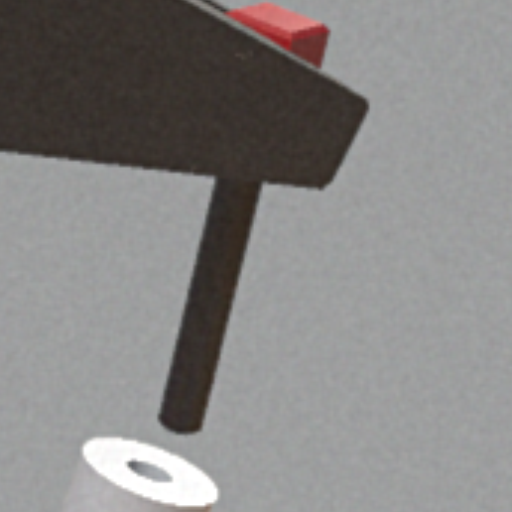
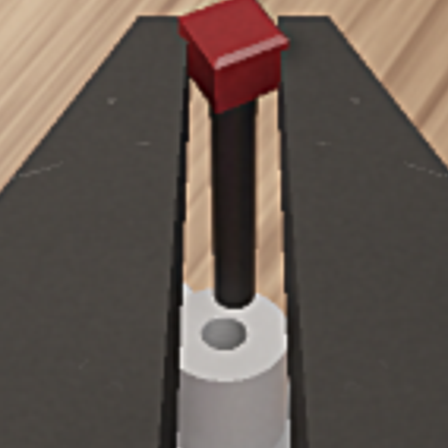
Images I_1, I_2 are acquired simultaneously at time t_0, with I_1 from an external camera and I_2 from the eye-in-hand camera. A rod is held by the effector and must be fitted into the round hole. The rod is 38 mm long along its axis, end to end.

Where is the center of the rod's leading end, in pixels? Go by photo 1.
(178, 427)
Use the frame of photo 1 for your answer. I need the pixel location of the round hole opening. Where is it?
(150, 471)
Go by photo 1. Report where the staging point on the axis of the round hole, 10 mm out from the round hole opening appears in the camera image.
(186, 372)
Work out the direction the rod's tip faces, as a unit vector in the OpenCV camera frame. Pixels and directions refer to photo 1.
[-0.22, 0.85, 0.48]
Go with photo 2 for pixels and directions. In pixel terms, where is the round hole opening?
(224, 333)
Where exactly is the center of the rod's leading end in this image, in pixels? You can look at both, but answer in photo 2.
(234, 295)
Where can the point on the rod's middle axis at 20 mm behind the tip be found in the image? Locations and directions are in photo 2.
(233, 168)
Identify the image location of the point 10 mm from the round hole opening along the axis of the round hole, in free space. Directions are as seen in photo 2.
(224, 265)
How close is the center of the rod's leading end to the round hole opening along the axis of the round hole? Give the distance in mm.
5.1 mm
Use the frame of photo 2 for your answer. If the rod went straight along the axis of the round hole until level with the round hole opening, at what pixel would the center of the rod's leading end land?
(234, 328)
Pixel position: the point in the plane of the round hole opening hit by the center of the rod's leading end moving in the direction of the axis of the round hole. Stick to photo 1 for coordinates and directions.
(160, 476)
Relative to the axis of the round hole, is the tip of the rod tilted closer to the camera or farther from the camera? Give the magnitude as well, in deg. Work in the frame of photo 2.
8 degrees farther
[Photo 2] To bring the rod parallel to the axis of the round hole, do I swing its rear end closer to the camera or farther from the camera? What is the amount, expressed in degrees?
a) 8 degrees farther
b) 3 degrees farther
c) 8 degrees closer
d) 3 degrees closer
a
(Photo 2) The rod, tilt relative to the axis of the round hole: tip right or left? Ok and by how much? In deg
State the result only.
0 degrees
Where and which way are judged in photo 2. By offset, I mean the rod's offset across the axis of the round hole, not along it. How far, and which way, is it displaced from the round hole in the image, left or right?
1.0 mm right
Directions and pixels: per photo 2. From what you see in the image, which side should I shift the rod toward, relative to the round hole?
The left
